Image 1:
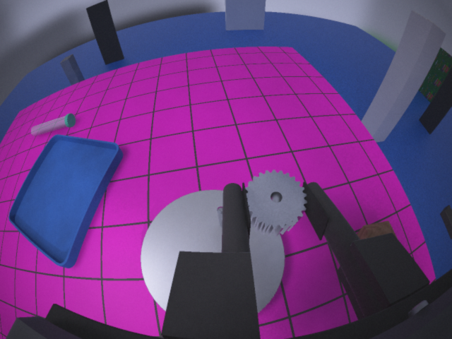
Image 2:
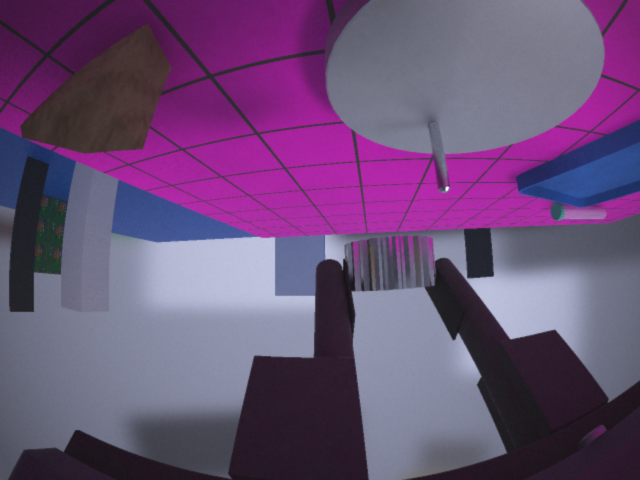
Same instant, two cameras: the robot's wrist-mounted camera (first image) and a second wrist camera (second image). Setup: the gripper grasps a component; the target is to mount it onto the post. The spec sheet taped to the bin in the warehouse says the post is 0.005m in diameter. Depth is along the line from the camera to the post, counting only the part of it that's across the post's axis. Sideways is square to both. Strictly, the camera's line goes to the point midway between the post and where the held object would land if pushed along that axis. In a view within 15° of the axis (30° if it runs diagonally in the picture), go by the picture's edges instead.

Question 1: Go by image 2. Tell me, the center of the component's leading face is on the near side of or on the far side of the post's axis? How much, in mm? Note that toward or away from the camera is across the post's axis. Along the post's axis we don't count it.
17 mm to the near side
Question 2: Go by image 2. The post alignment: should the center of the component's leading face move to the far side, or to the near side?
far side
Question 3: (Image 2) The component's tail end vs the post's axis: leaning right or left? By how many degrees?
2° right
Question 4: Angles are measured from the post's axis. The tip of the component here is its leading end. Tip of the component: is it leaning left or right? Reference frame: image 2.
Left.
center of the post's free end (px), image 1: (220, 209)
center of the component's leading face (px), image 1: (271, 209)
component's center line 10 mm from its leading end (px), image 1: (274, 201)
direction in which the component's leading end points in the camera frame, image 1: [0.04, 0.55, 0.84]
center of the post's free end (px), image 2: (444, 191)
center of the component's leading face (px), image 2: (388, 242)
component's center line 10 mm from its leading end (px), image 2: (390, 274)
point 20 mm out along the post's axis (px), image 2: (449, 243)
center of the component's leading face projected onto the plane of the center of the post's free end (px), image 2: (384, 182)
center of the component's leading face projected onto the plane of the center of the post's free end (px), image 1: (264, 221)
